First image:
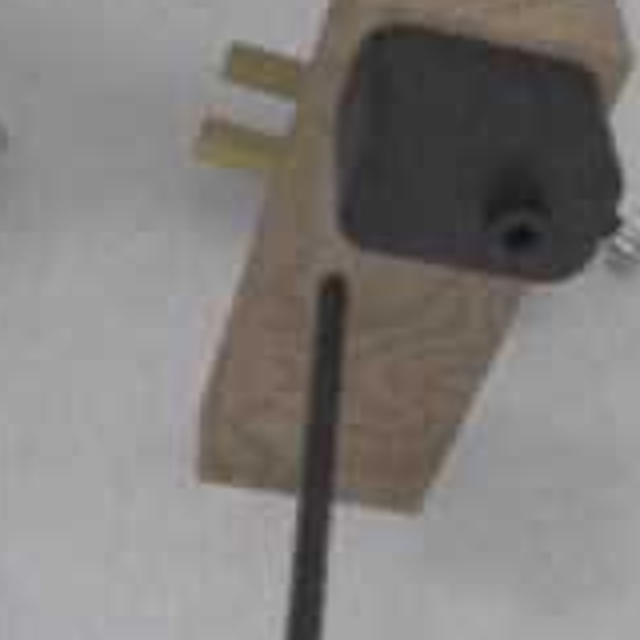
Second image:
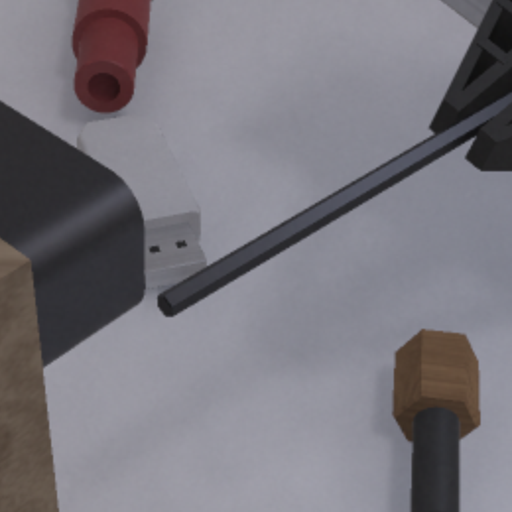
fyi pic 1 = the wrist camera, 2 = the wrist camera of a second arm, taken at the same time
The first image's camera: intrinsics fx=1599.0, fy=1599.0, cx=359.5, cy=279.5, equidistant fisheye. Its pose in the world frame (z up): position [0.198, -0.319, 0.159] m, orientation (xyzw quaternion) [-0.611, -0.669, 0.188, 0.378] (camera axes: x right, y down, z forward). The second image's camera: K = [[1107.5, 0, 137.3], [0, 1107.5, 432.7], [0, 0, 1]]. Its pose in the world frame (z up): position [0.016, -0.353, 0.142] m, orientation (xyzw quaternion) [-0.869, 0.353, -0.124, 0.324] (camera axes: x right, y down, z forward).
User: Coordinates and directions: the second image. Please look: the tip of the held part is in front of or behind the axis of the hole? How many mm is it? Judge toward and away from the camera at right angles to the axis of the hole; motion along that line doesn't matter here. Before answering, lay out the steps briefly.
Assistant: The second image: tip at (163, 306), hole at (62, 175)
The first image: tip at (333, 281), hole at (519, 238)
Let g be the gap along the axis, d the offset away from the second image's camera, and s the offset downward in the second image
s ≈ 18.5 mm
In the second image it looks 2.8 mm out along the axis: 0.86 g - 0.5 d + 0.04 s = 2.8
In the first image it looks 1.2 mm out along the axis: 0.67 g + 0.72 d + 0.2 s = 1.2
Solving: g = 0.2 mm, d = -3.7 mm
Final answer: In front, 3.7 mm
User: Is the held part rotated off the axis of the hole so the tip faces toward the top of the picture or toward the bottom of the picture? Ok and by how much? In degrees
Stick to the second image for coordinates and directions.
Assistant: Up, 3 degrees
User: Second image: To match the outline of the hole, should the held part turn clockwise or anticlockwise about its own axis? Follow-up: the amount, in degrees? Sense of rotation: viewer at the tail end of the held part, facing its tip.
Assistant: Can't tell exactly from this view: probably between 7 degrees clockwise and 26 degrees anticlockwise. A closer look or another angle would help.
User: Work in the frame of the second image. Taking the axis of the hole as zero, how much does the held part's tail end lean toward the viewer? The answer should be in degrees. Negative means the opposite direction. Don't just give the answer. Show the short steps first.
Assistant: Tip at (163, 306)
50 mm back along its center line: (456, 134)
If it were straight, that would be at (429, 126)
The difference has a component of 21.0 px toward the viewer
At about 5.94 px/mm, that's 21.0 / 5.94 = 3.5 mm
Its tail end leans asin(3.5 / 50) = 4° that way, so its tip points away from the viewer
Final answer: 4
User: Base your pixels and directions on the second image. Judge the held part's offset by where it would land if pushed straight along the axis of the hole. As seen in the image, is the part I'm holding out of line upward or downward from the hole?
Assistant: downward
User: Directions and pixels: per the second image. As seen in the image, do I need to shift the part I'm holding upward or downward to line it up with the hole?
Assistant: upward
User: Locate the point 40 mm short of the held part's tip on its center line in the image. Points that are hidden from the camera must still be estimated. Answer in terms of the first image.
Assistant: (306, 600)
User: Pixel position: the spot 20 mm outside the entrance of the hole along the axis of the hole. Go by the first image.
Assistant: (543, 386)
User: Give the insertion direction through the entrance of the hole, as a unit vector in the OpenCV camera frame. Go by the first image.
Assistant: [-0.03, -0.68, 0.74]
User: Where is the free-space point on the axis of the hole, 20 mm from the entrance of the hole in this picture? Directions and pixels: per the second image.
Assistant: (185, 105)
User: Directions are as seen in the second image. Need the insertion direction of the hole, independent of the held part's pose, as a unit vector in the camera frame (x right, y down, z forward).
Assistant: [-0.72, 0.53, -0.44]
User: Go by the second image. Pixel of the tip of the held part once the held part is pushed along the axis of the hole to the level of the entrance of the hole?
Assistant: (162, 308)
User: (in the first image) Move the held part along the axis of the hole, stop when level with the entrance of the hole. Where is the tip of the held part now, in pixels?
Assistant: (333, 280)
